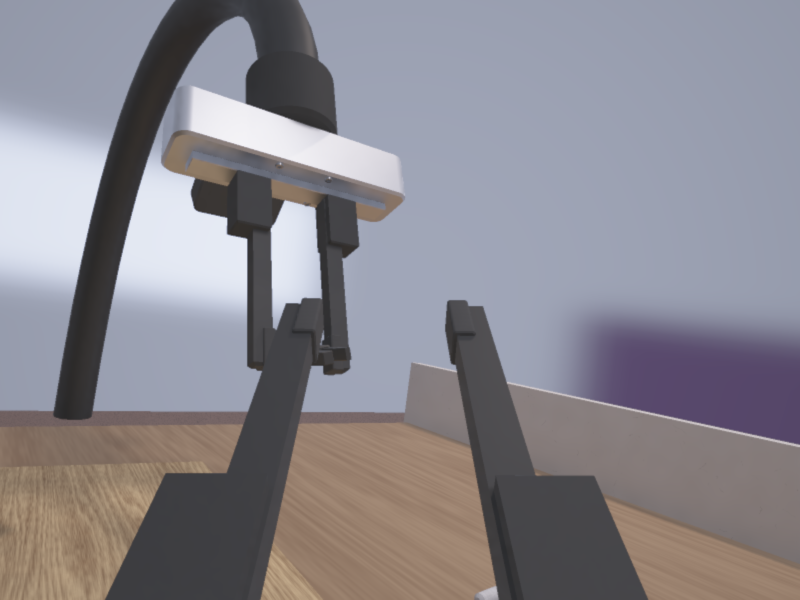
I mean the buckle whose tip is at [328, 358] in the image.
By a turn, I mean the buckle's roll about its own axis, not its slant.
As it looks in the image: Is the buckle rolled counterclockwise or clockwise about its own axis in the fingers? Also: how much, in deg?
counterclockwise, 15.1°

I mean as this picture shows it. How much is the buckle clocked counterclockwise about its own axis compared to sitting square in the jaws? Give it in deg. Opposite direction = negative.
15.1

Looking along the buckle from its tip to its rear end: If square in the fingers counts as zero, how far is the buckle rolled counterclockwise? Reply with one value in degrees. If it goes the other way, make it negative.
15.1
